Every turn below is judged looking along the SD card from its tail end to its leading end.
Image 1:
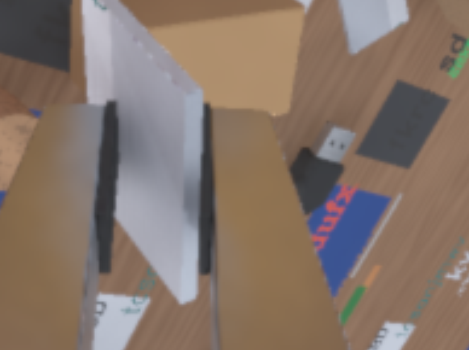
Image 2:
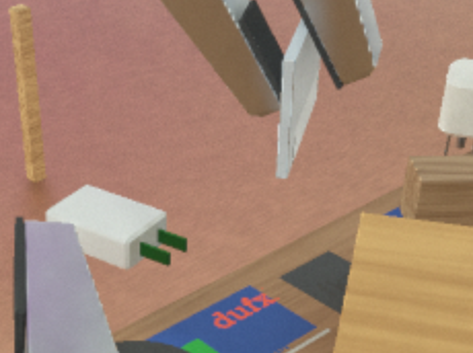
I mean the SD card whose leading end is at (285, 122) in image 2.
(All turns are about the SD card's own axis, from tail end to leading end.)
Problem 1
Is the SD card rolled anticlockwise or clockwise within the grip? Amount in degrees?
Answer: Anticlockwise, 30°
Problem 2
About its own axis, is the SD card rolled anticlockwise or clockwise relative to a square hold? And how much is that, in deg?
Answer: Anticlockwise, 30°
